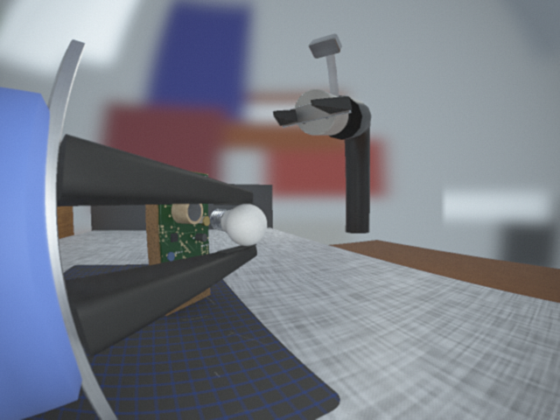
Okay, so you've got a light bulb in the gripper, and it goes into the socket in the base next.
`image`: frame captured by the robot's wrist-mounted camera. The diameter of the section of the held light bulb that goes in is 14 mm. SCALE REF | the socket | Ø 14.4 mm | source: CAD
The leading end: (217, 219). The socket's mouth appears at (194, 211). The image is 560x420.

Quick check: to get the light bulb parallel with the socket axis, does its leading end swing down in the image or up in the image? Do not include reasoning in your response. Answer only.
down

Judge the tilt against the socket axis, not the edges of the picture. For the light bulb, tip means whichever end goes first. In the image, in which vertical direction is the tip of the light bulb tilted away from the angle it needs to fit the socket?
Up

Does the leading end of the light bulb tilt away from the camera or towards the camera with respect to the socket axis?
away

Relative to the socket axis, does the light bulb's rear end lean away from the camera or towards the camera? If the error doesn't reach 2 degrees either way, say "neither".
towards
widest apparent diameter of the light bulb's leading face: 20 px
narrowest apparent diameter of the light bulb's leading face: 17 px
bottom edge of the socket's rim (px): (194, 221)
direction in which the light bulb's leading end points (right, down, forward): [-0.75, -0.08, 0.65]
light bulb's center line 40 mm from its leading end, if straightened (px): (273, 220)
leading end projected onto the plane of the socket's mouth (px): (195, 218)
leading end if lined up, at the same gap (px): (217, 211)
